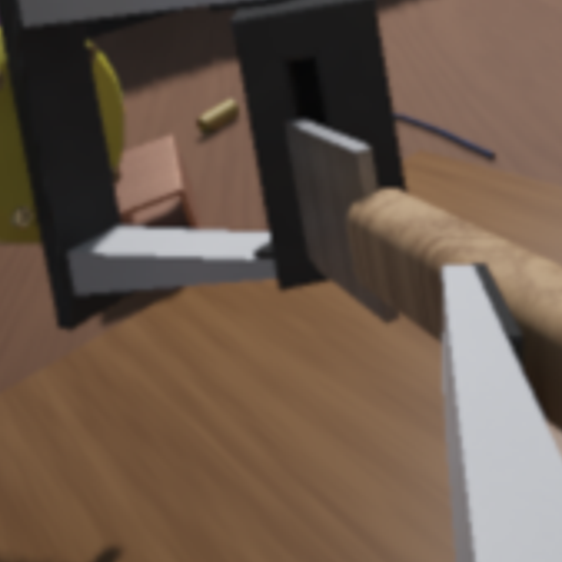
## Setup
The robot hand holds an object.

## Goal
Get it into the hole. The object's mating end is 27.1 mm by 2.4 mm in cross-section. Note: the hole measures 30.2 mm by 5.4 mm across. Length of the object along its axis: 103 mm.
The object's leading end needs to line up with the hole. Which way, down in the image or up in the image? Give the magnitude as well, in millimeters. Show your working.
Leading end at (299, 189), hole at (314, 136)
Gap along the axis ≈ 6.4 mm
Pushed straight in, it lands at (300, 179)
Its miss has a component of 42.6 px down in the image
Scale that way ≈ 5.13 px/mm
Offset = 42.6 / 5.13 = 8.3 mm
Final answer: Up, 8.3 mm
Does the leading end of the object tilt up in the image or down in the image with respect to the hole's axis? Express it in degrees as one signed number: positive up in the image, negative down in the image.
-4
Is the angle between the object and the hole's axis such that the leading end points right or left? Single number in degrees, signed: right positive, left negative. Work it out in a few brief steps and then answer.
Leading end at (299, 189)
50 mm back along its center line: (417, 259)
If it were straight, that would be at (293, 295)
The difference has a component of 125.2 px right
At about 7.36 px/mm, that's 125.2 / 7.36 = 17.0 mm
Its back end leans asin(17.0 / 50) = 20° that way, so its leading end points left
Final answer: -20
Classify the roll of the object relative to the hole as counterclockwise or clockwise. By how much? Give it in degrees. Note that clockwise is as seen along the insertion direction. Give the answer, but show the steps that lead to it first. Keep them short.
Across its leading end, its midline runs from (287, 121) to (311, 256)
Matched to the hole, that would run from (287, 121) to (311, 256)
So it's rolled about 0°
Final answer: 0 degrees
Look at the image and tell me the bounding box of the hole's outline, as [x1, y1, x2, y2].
[287, 57, 341, 215]
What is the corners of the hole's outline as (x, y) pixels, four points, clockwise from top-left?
(287, 62), (315, 57), (341, 209), (313, 215)
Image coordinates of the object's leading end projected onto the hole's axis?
(314, 144)
